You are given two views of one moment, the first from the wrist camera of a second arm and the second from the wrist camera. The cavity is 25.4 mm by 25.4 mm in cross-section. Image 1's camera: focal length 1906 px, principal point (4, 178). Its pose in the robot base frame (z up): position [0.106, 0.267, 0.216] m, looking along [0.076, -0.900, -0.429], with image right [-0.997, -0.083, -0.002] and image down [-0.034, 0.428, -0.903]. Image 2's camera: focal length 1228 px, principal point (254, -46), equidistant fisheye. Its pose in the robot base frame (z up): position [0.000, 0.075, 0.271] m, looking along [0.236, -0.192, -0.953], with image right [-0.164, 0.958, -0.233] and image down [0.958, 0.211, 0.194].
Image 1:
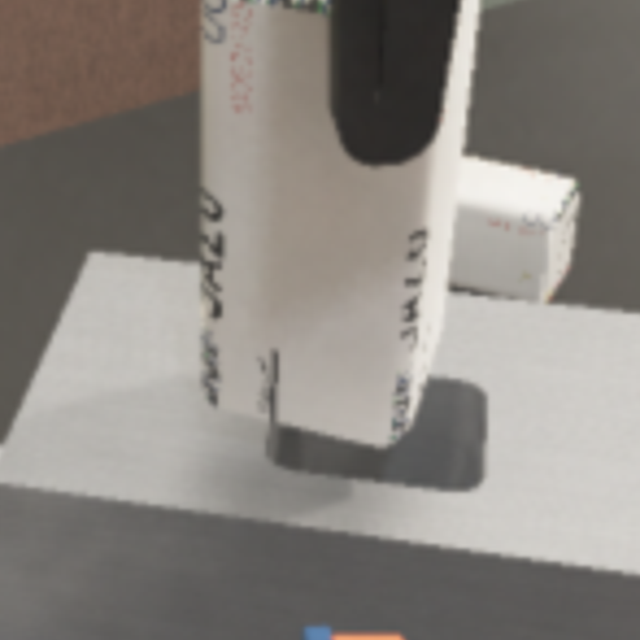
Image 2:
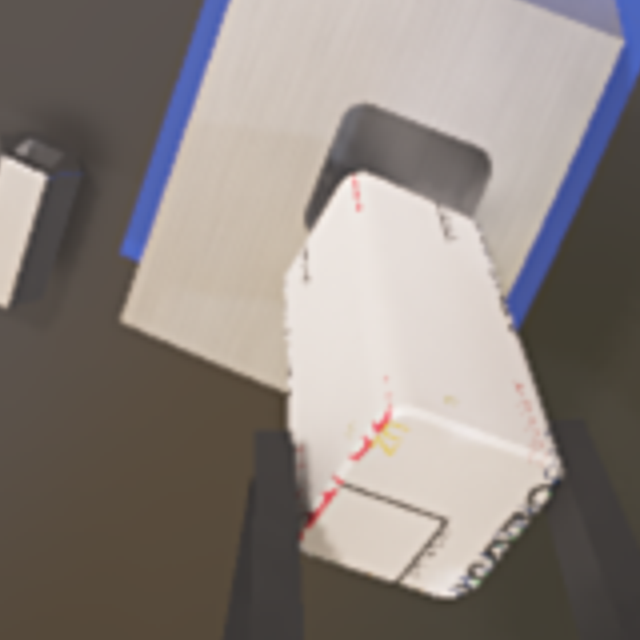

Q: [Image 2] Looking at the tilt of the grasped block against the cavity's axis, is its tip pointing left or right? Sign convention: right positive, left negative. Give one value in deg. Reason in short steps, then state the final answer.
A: Tip at (382, 259)
50 mm back along its center line: (420, 466)
If it were straight, that would be at (323, 435)
The difference has a component of 102.8 px right
At about 8.38 px/mm, that's 102.8 / 8.38 = 12.3 mm
Its rear end leans asin(12.3 / 50) = 14° that way, so its tip points left
So: -14
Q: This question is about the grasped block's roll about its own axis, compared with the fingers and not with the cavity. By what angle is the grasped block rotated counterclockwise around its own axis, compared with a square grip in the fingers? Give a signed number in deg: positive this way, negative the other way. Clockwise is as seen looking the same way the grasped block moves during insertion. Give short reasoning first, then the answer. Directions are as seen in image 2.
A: Across its tip, its midline runs from (317, 230) to (446, 286)
Square in the fingers, that would run from (308, 260) to (456, 257)
So it's rolled about 27° clockwise
So: -27
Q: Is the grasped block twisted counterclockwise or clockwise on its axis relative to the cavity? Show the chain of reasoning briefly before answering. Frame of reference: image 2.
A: Across its tip, its midline runs from (317, 230) to (446, 286)
Matched to the cavity, that would run from (312, 239) to (450, 277)
So it's rolled about 8° clockwise
So: clockwise
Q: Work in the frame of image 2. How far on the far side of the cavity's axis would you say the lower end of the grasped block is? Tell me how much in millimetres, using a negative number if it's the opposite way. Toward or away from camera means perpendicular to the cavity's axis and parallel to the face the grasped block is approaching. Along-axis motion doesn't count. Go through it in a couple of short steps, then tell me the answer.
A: Image 2: tip at (382, 259), cavity at (396, 194)
Image 1: tip at (322, 359), cavity at (378, 423)
Let g be the gap along the axis, d the offset away from image 2's camera, and s the offset to the right in image 2
s ≈ 1.1 mm
In image 2 it looks 10.2 mm out along the axis: 0.4 g + 0.92 d - 0.01 s = 10.2
In image 1 it looks 6.7 mm out along the axis: 0.85 g - 0.03 d - 0.53 s = 6.7
Solving: g = 8.8 mm, d = 7.3 mm
So: 7.3
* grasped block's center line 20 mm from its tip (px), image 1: (330, 232)
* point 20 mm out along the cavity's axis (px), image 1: (392, 277)
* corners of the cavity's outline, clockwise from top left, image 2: (349, 94), (501, 154), (440, 288), (296, 230)
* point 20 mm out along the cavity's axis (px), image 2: (379, 246)
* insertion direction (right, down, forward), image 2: [0.23, -0.19, 0.95]
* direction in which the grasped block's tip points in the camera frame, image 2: [0.00, -0.28, 0.96]
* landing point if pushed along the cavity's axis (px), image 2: (390, 235)
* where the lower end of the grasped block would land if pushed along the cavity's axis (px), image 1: (317, 422)
